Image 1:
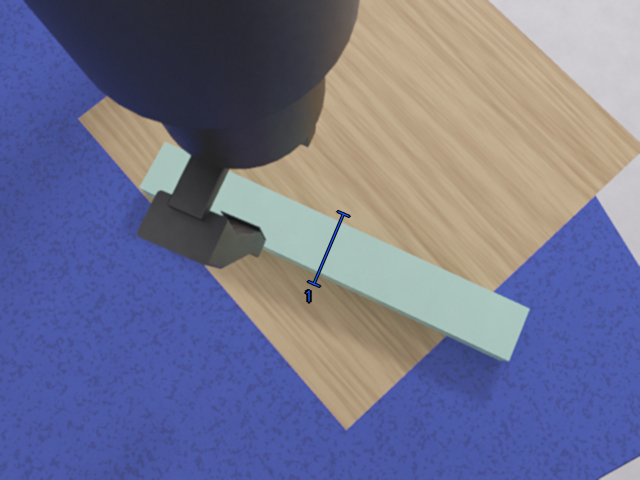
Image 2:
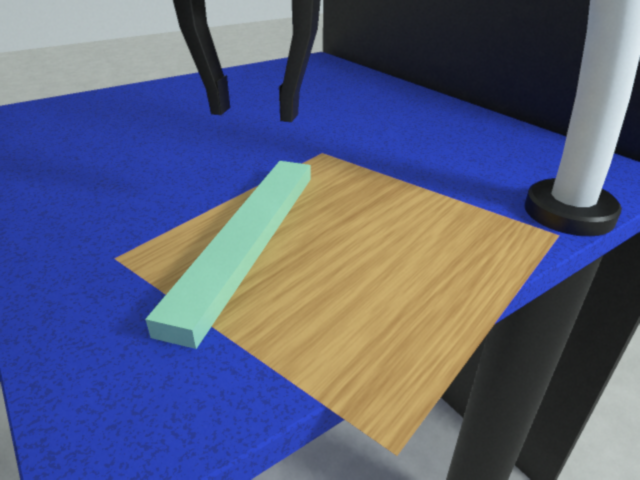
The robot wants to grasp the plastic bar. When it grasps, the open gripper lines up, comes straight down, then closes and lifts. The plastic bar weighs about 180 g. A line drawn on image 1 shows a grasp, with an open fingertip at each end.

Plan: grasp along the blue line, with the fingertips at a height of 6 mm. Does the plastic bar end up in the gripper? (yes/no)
yes
